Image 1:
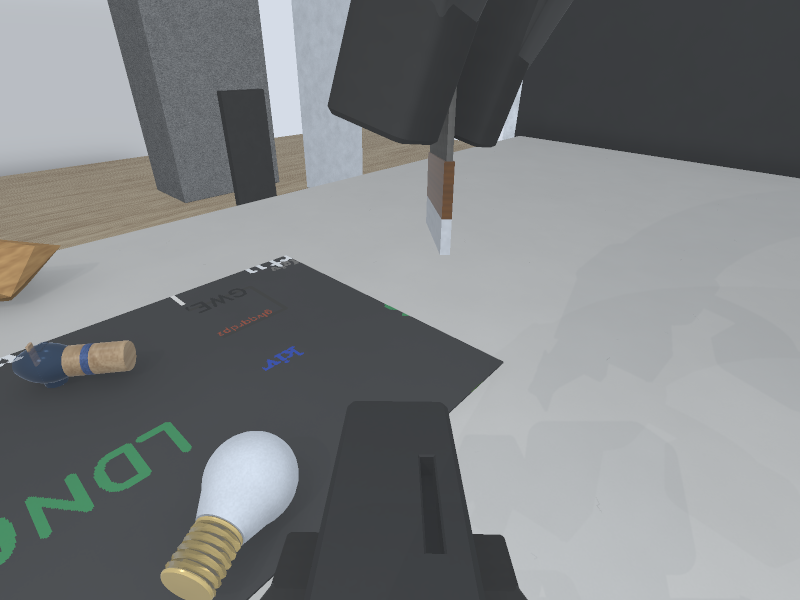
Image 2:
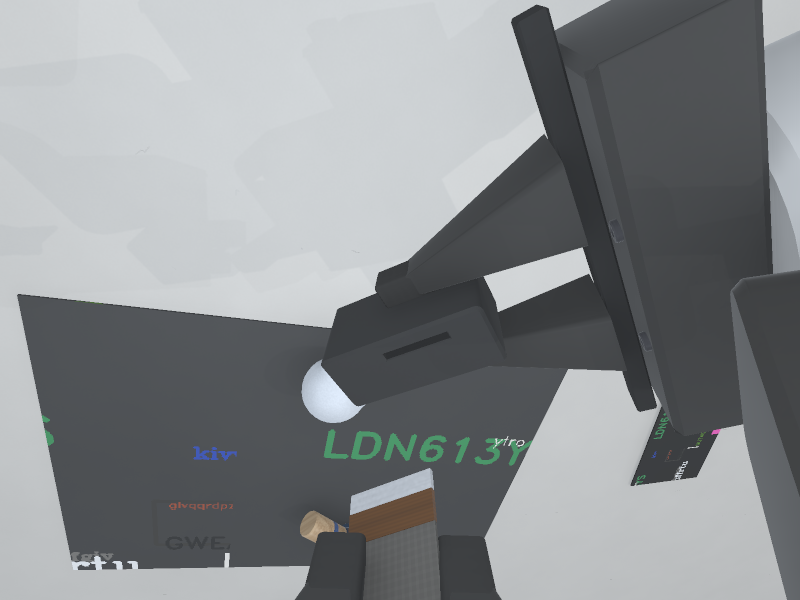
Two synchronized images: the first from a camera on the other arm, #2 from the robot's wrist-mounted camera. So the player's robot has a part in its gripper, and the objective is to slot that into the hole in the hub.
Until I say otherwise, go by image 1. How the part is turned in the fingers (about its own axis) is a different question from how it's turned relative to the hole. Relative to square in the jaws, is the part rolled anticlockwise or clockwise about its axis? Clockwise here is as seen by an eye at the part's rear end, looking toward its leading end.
anticlockwise
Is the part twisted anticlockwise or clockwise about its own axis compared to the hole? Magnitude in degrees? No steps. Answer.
anticlockwise, 2°
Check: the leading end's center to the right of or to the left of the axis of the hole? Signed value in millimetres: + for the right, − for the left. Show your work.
Leading end at [436, 236], hole at [430, 496]
Gap along the axis ≈ 37.6 mm
Pushed straight in, it lands at [427, 476]
Its miss has a component of 4.2 px to the left
Scale that way ≈ 6.61 px/mm
Offset = 4.2 / 6.61 = 0.6 mm
Answer: -0.6
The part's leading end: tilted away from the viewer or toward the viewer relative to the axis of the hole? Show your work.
If it were straight, the part would be seen about 82° from end-on
It's seen about 77° from end-on
Its rear end leans 82 - 77 = 5° toward the viewer, so its leading end points away from the viewer
Answer: away
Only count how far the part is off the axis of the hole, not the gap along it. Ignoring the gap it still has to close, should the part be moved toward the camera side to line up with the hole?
Yes
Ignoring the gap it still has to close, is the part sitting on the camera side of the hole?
No
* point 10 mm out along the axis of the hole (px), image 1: [432, 437]
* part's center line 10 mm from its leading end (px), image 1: [439, 156]
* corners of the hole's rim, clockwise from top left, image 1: [419, 455], [433, 455], [444, 552], [426, 551]
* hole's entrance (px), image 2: [415, 346]
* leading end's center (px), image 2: [390, 483]
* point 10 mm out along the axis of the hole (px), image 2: [414, 374]
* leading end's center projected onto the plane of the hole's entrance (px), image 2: [401, 352]
